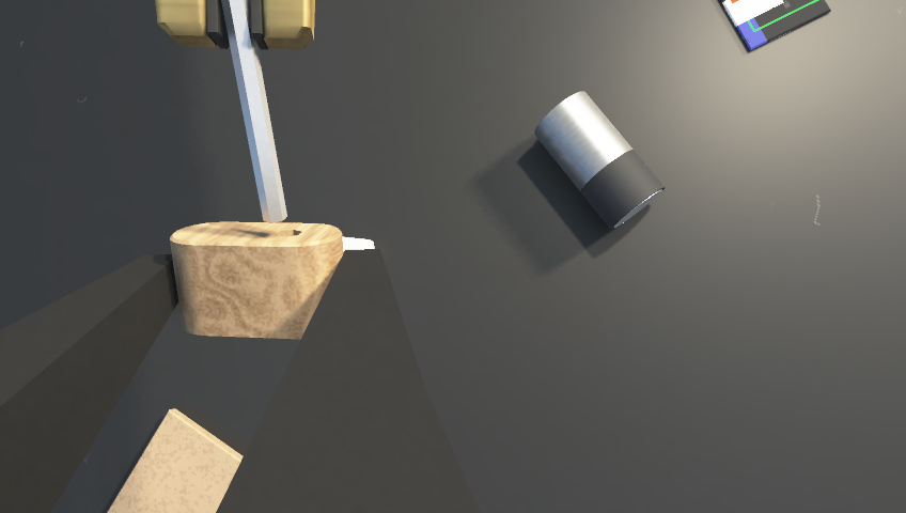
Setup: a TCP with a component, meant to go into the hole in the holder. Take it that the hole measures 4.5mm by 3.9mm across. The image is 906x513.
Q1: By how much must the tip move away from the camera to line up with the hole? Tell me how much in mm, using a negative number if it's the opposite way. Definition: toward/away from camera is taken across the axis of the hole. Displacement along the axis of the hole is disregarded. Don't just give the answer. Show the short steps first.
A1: Tip at (275, 219), hole at (288, 233)
Gap along the axis ≈ 2.9 mm
Pushed straight in, it lands at (277, 237)
Its miss has a component of 3.4 px nearer to the camera
Scale that way ≈ 1.58 px/mm
Offset = 3.4 / 1.58 = 2.2 mm
Answer: 2.2
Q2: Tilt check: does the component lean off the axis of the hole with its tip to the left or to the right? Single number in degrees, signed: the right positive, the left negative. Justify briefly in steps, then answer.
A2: Tip at (275, 219)
30 mm back along its center line: (239, 20)
If it were straight, that would be at (256, 20)
The difference has a component of 17.6 px to the left
At about 7.2 px/mm, that's 17.6 / 7.2 = 2.4 mm
Its tail end leans asin(2.4 / 30) = 5° that way, so its tip points to the right
Answer: 5
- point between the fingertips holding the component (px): (239, 42)
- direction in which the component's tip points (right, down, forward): [0.08, 0.93, 0.37]
